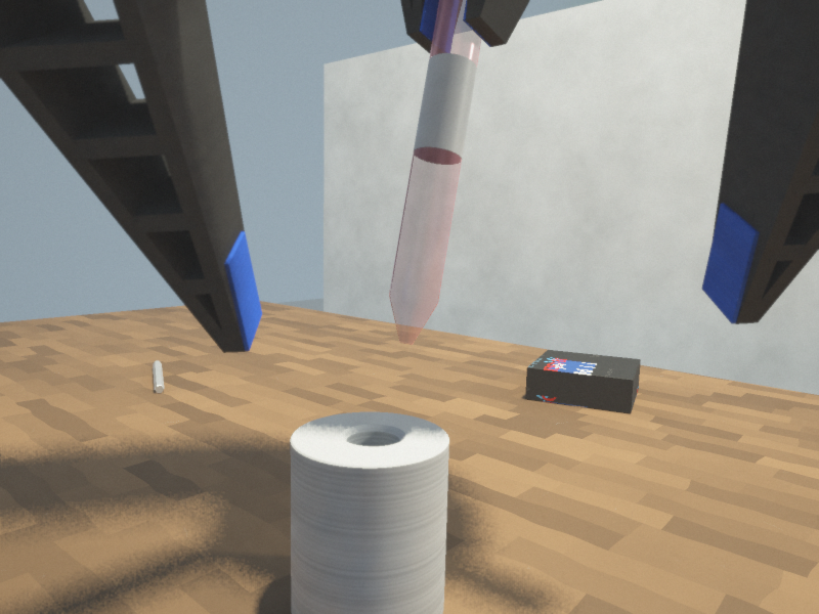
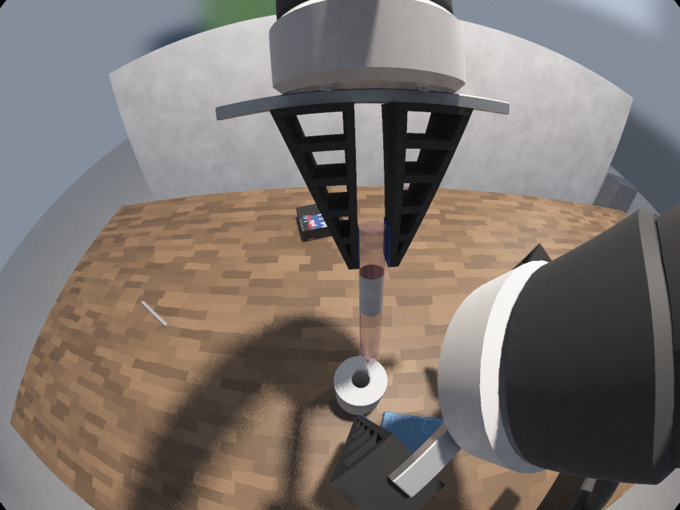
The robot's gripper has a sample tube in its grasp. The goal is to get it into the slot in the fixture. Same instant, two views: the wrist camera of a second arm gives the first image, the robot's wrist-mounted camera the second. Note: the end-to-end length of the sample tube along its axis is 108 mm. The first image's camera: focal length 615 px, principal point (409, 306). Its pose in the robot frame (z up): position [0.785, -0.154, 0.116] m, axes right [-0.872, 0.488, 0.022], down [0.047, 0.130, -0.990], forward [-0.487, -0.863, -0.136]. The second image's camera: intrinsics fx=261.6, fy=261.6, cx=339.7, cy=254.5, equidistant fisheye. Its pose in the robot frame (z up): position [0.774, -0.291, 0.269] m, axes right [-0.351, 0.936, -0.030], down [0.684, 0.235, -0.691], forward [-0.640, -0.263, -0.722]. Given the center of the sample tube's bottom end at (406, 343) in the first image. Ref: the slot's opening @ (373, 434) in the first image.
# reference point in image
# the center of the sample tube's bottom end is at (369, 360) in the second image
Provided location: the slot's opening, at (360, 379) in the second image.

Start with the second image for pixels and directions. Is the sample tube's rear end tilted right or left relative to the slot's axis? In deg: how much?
4.4° left
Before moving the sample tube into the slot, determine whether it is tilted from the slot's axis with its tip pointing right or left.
Right
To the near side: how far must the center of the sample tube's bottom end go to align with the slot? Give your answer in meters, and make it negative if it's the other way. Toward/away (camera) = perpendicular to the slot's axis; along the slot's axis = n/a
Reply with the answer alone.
0.0077
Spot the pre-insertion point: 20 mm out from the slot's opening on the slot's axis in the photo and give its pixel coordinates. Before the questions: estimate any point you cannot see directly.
(361, 371)
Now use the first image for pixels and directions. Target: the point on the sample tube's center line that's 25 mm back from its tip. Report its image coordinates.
(420, 256)
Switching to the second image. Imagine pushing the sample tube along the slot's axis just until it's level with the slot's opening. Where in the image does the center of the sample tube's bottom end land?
(367, 371)
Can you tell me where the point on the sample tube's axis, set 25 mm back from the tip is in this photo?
(370, 339)
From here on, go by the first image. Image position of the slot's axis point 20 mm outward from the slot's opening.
(374, 365)
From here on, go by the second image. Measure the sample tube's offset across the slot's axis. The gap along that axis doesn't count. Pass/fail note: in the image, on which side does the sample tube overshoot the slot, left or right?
Right
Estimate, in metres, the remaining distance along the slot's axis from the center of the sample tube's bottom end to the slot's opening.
0.0259 m
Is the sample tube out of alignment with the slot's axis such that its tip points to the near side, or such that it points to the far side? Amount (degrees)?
14.2° to the near side
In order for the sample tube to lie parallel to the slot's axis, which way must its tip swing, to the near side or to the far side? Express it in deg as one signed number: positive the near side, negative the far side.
-14.2
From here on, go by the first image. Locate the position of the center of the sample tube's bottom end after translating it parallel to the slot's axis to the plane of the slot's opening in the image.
(404, 433)
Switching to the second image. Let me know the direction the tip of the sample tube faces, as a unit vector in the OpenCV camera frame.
[0.06, 0.85, 0.52]
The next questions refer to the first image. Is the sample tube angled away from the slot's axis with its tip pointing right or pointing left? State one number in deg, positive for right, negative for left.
-8.6
